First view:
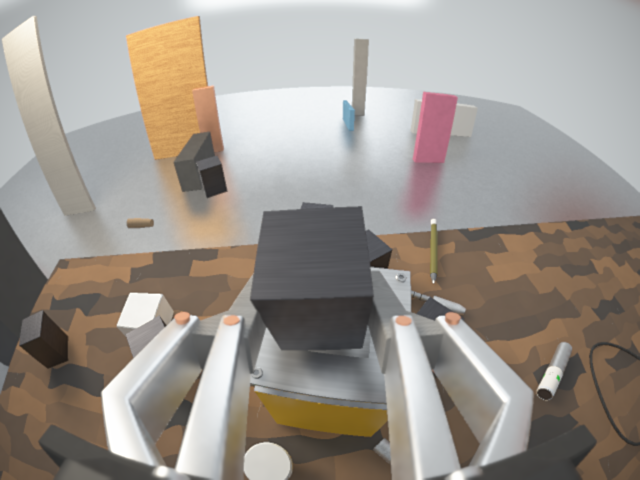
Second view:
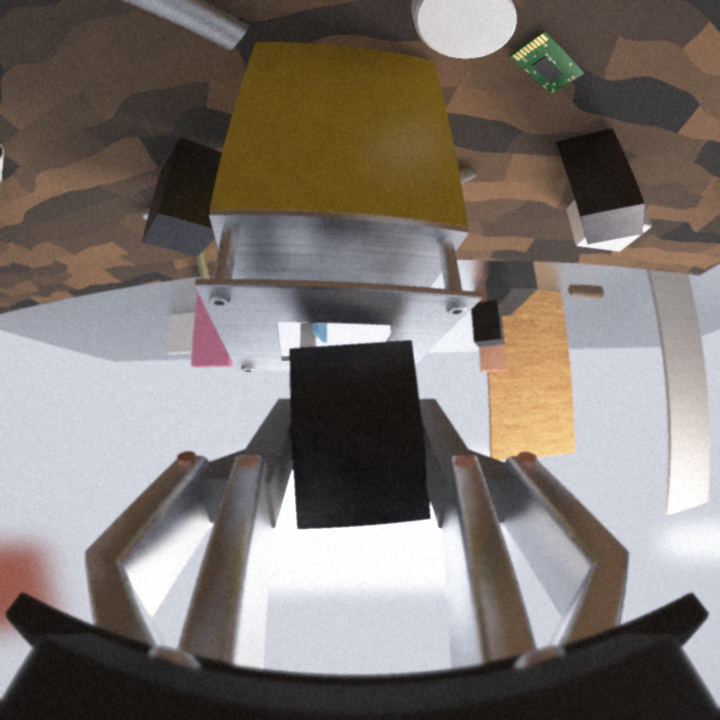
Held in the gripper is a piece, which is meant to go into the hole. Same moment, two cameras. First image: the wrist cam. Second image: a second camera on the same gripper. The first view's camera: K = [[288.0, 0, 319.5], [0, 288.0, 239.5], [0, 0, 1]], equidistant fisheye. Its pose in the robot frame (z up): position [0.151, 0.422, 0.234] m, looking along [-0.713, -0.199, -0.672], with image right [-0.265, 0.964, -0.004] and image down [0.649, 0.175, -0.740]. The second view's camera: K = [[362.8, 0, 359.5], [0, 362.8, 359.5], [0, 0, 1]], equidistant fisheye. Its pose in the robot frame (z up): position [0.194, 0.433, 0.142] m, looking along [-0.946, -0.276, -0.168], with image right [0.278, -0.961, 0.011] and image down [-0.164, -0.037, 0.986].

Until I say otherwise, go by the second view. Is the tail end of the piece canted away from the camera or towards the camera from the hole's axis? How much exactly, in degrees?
1 degree towards
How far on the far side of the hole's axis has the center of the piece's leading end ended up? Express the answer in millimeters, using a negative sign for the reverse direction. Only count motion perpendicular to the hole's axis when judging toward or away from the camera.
-0.9
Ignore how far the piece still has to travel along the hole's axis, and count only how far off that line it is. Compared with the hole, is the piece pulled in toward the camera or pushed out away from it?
Pulled in
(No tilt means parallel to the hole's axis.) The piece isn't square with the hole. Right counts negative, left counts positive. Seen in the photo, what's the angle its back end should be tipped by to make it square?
2°
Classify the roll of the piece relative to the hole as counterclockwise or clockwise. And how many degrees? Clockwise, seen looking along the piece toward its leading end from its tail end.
9 degrees counterclockwise
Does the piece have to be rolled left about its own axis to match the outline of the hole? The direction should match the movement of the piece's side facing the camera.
no
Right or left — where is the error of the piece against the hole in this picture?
Right
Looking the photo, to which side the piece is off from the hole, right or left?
Right
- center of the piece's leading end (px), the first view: (321, 313)
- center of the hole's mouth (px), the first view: (334, 318)
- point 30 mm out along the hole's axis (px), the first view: (335, 286)
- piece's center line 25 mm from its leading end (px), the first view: (317, 287)
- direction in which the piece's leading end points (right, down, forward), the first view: [0.07, 0.62, 0.78]
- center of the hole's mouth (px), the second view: (333, 345)
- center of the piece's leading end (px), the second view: (351, 363)
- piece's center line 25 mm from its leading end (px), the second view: (357, 439)
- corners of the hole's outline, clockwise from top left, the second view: (276, 322), (399, 325), (374, 362), (281, 361)
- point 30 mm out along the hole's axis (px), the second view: (334, 435)
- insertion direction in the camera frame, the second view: [-0.04, -0.95, 0.31]
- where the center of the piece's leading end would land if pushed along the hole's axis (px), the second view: (350, 344)
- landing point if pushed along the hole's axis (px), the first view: (321, 319)
